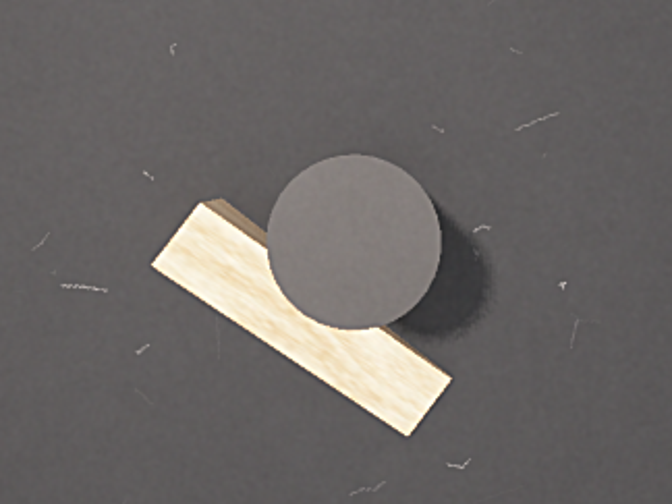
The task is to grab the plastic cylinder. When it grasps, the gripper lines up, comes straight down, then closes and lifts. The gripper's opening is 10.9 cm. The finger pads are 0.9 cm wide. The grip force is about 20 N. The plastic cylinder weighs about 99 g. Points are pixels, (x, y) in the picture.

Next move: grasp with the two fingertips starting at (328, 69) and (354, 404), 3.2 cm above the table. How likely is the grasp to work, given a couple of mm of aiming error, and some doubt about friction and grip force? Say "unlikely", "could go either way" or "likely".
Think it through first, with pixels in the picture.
Way in: clear.
The fingers overlap it by 4.5 cm from their tips.
Width at the pads: 4.2 cm
Once gripped, the pads press on it about 5° from head-on.
Weight: about 99 g
Center of mass: (361, 224), 0.7 cm horizontally from the middle of where it's gripped
The pads can hold that.
Answer: likely
